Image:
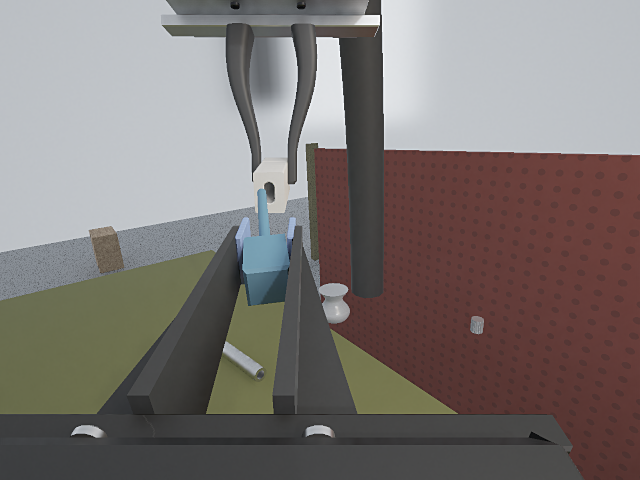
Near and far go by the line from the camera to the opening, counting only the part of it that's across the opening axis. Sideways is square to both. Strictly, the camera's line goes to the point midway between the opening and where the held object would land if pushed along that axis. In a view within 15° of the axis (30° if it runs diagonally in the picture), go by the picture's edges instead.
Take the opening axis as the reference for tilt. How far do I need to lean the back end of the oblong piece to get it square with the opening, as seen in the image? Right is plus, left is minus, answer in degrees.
-11°
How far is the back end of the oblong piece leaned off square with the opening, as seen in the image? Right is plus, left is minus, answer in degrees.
11°
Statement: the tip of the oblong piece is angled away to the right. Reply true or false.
false
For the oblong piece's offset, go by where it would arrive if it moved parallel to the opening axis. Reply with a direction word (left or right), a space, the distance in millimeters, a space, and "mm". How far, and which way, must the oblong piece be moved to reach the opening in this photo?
right 2.1 mm
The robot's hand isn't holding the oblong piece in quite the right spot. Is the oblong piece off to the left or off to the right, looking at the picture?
It's off to the left.
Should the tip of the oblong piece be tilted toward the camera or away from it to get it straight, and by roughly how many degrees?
Away from the camera, 4°
